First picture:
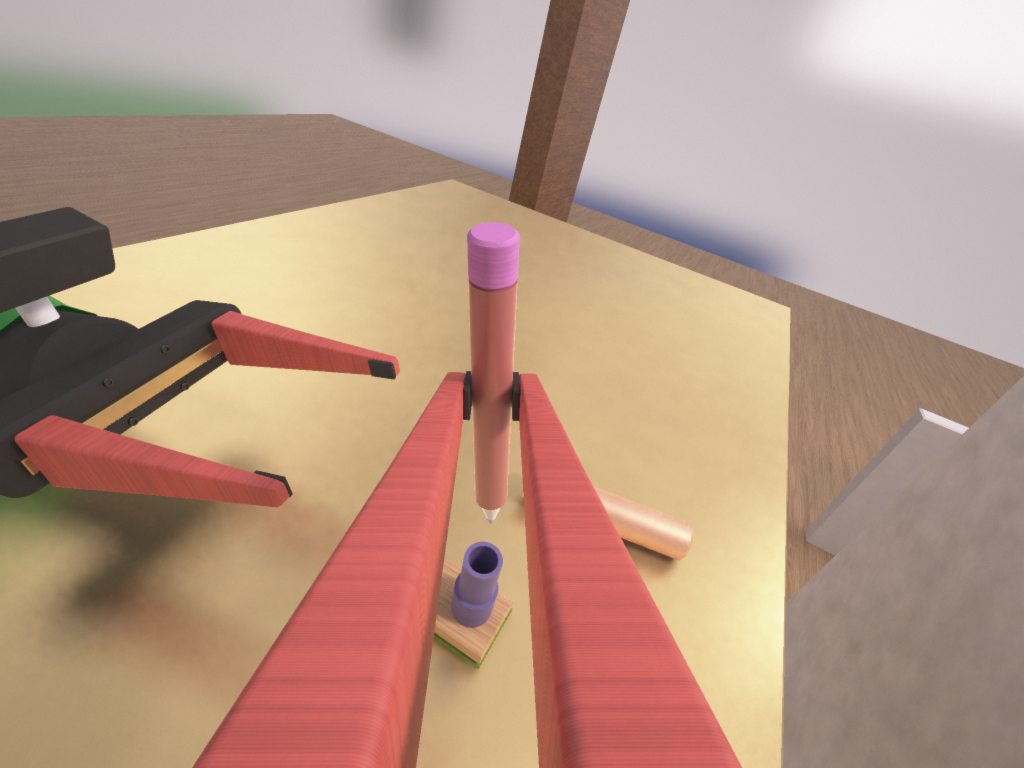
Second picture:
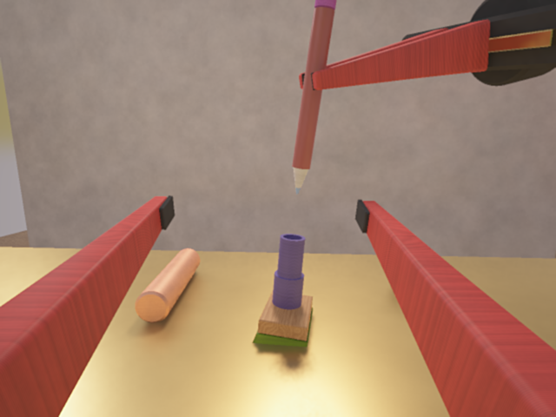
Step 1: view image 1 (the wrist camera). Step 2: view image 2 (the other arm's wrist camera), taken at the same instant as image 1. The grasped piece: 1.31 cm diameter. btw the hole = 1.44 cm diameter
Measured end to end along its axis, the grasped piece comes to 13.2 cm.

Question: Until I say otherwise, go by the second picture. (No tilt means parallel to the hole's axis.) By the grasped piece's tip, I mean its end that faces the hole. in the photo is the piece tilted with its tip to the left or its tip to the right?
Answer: left
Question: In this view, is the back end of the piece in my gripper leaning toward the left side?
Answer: No
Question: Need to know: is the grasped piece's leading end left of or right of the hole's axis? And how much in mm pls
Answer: Right, 0.3 mm
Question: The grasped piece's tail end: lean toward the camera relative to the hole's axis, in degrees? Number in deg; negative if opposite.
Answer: 7
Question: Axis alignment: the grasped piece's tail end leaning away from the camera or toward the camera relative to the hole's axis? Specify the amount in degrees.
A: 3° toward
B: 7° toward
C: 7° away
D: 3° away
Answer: B
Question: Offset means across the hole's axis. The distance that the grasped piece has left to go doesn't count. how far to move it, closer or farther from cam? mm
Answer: farther, 0.8 mm
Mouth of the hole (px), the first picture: (483, 559)
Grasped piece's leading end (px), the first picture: (490, 522)
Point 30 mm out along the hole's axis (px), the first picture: (491, 526)
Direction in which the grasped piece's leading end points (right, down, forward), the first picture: [-0.03, 0.74, 0.67]
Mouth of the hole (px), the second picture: (292, 237)
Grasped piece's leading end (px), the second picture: (297, 193)
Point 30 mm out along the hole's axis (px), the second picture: (296, 197)
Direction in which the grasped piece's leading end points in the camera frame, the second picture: [-0.13, 0.95, 0.29]
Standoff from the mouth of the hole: 32.7 mm
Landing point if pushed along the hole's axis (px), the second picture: (293, 237)
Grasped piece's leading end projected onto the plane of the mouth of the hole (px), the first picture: (481, 559)
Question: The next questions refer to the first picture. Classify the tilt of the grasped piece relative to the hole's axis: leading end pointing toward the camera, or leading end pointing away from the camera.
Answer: Away
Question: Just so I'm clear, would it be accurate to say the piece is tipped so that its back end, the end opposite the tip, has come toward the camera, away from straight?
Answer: Yes
